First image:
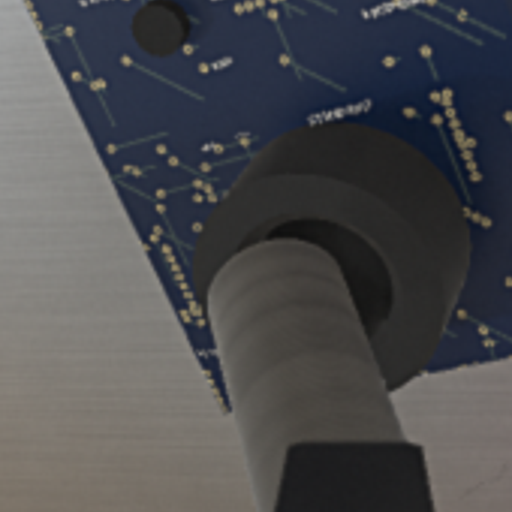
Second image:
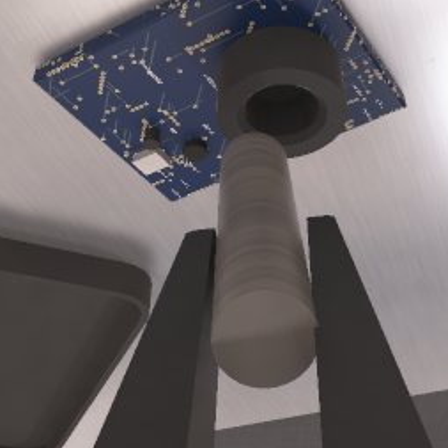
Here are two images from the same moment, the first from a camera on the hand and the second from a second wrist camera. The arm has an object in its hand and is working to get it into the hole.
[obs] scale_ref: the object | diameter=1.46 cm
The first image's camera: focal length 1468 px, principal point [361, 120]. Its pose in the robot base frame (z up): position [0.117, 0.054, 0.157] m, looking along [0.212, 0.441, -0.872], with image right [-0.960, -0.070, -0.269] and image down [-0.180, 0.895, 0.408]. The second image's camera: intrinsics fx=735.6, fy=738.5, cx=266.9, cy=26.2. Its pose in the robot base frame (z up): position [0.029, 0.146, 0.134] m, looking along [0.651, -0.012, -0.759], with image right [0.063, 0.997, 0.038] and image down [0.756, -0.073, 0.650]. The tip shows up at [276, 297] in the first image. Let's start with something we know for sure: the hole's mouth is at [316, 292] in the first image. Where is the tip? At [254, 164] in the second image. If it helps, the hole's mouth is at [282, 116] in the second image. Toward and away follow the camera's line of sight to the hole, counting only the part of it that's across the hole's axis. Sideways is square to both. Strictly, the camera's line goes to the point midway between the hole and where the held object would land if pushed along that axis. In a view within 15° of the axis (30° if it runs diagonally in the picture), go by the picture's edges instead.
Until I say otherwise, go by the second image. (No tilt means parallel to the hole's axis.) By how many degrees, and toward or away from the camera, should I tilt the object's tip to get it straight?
29.3 degrees, toward the camera.
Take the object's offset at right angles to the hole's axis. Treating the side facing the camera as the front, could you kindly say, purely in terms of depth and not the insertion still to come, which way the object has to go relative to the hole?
Toward the front
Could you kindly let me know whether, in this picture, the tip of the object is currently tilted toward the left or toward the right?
The tip is tilted toward the left.
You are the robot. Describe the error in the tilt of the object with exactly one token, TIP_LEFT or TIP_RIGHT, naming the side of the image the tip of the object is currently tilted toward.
TIP_LEFT
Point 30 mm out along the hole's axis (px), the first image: [224, 450]
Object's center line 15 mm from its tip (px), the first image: [305, 388]
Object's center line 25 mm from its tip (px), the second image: [257, 216]
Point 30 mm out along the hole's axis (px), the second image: [290, 229]
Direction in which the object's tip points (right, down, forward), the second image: [-0.04, -0.19, 0.98]
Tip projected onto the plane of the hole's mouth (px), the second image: [252, 120]
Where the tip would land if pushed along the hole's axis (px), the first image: [312, 239]
